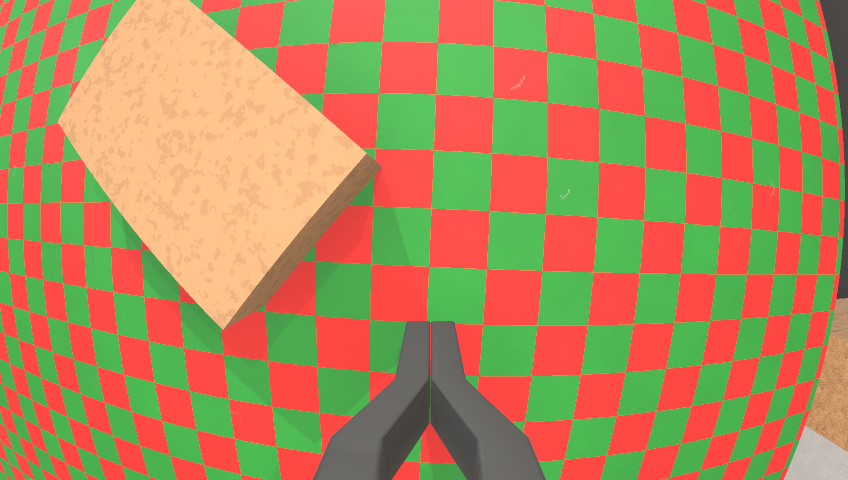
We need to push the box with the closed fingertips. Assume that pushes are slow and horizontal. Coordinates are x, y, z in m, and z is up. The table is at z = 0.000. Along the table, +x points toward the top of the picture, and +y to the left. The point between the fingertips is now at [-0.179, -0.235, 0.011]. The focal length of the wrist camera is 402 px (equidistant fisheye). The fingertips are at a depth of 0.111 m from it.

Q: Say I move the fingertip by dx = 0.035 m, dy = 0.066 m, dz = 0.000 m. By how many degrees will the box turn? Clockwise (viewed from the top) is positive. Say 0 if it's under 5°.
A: 17
